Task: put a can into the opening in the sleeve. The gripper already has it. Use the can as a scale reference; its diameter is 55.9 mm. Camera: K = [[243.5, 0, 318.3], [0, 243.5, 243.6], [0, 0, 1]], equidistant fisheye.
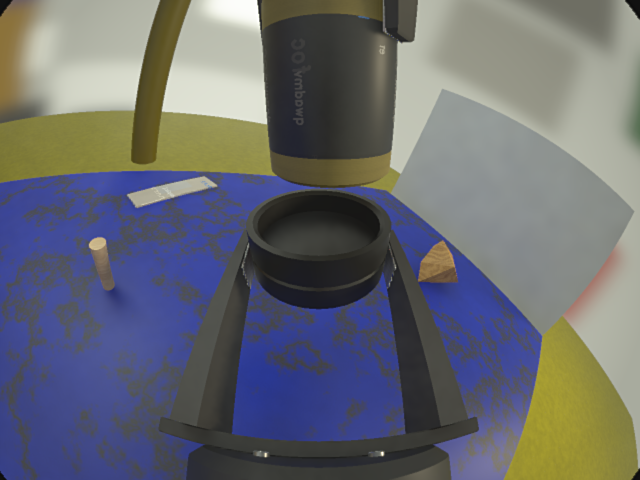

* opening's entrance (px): [318, 215]
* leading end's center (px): [330, 167]
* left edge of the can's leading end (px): [276, 168]
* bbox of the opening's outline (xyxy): [257, 191, 380, 252]
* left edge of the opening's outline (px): [258, 215]
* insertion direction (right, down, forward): [0.00, 0.82, 0.57]
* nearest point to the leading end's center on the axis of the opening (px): [318, 172]
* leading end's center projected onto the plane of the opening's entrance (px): [329, 208]
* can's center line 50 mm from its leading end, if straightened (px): [331, 61]
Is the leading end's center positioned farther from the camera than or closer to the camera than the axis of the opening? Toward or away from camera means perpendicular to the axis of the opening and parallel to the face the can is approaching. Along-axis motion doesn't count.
farther
